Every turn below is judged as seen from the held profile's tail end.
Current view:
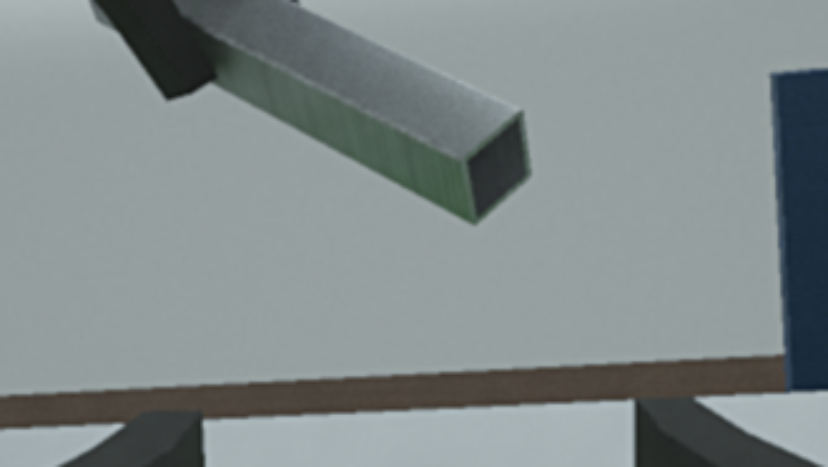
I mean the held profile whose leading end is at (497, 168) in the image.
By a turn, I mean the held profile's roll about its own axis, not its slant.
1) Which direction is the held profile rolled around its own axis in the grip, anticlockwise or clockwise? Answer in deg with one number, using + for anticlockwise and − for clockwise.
-3

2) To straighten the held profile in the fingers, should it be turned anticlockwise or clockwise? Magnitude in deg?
anticlockwise, 3°
